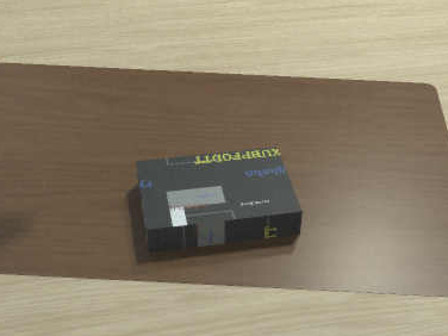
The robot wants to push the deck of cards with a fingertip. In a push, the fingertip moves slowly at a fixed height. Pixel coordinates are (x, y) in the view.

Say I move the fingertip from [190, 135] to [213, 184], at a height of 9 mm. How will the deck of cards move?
It slides along with almost no turn.
